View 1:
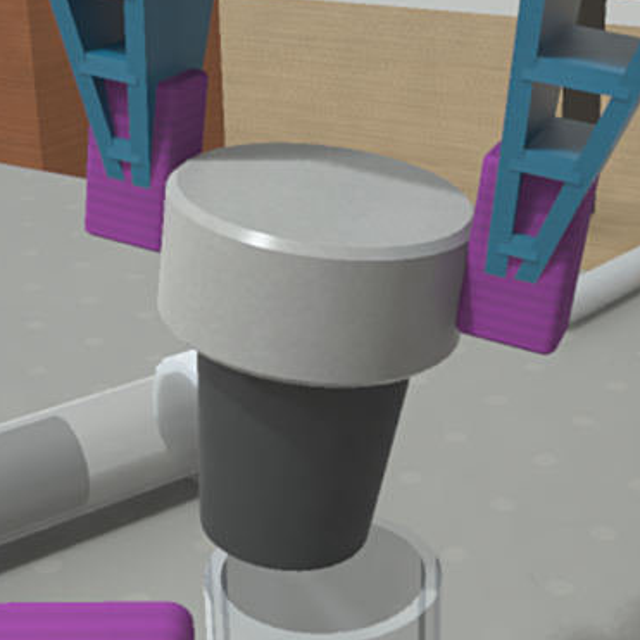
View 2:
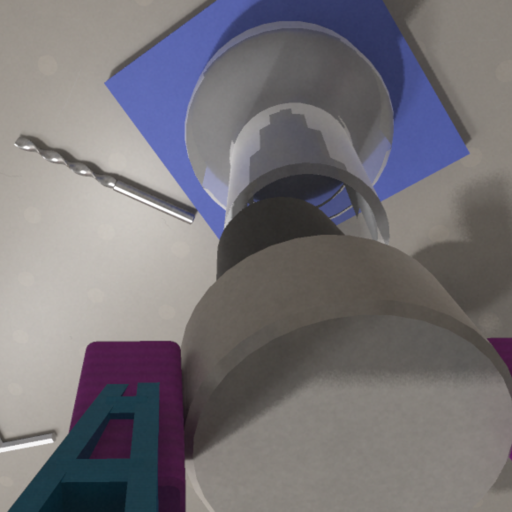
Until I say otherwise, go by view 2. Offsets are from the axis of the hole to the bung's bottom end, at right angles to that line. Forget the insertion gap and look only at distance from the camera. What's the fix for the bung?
Move it away from the camera.
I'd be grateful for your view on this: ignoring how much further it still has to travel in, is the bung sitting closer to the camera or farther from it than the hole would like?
closer
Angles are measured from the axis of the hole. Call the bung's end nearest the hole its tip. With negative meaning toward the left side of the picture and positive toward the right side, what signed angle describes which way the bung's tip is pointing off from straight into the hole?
-8°
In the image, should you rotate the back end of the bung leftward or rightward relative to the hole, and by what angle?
Leftward, 8°
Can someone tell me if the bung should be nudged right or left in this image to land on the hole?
It should be nudged right.
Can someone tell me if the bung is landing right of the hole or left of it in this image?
It's landing left of it.
